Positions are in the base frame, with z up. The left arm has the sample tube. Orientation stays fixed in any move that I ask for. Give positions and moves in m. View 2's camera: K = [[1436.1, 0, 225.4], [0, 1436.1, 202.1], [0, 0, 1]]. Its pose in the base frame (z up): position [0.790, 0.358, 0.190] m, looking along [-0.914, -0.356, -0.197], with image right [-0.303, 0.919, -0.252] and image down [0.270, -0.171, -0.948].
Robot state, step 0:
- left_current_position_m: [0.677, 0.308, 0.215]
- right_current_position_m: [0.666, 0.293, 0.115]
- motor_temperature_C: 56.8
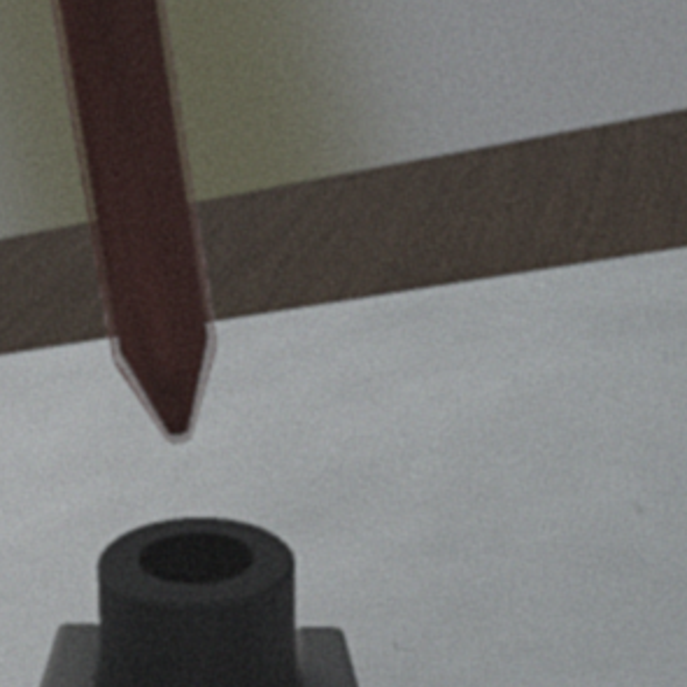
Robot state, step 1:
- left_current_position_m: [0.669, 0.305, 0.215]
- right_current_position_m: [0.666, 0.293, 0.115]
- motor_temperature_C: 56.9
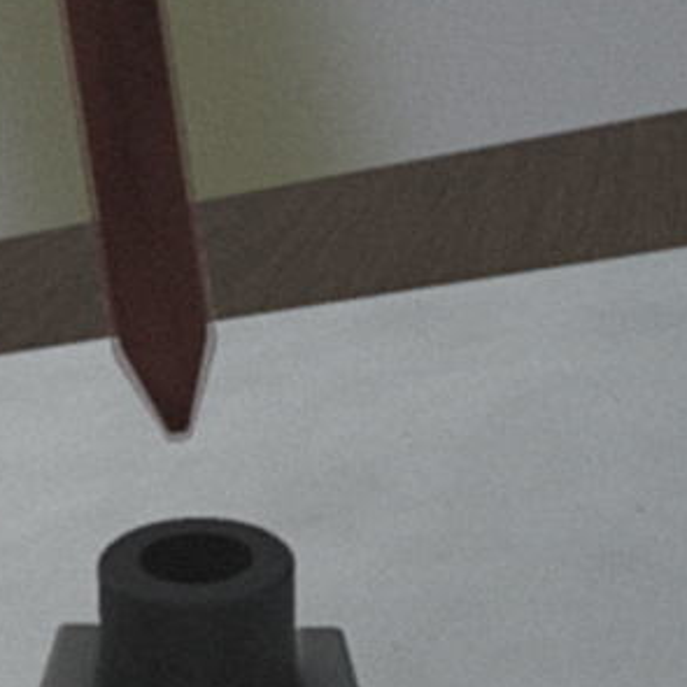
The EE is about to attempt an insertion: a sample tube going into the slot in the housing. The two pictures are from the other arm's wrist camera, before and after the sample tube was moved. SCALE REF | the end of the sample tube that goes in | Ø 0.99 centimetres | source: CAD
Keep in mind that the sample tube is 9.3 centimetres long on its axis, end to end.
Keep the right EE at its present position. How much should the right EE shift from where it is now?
[0.000, 0.000, 0.000]
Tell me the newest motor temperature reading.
56.9 C
